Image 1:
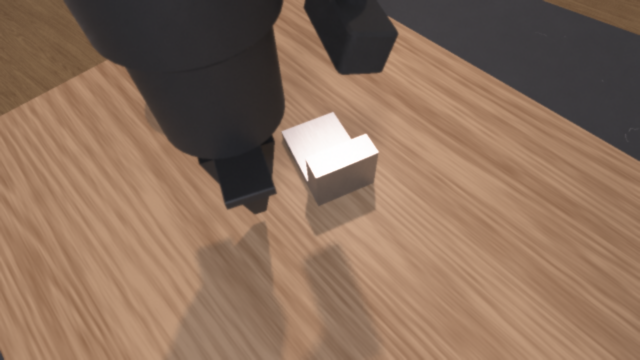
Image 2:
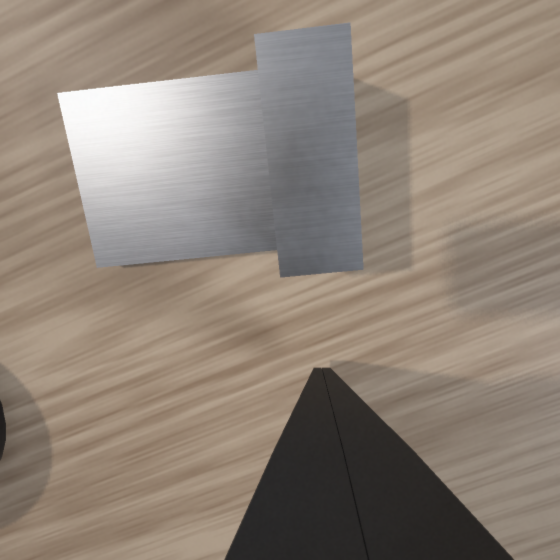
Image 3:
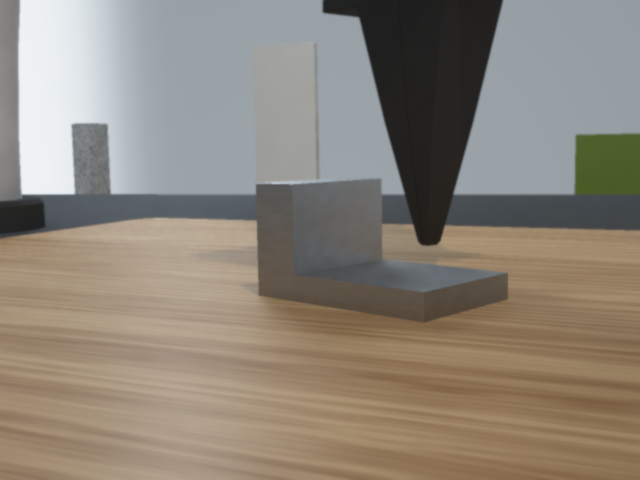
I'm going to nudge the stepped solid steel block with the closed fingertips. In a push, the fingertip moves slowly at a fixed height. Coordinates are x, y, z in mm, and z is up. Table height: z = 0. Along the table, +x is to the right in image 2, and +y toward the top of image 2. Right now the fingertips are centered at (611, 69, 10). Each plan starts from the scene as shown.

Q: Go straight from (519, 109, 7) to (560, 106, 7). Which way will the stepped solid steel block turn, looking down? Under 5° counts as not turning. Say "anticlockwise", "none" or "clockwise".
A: anticlockwise

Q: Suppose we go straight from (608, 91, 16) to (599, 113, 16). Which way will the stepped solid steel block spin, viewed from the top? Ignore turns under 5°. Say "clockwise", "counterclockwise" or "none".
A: none

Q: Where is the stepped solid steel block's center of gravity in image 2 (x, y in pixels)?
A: (250, 166)
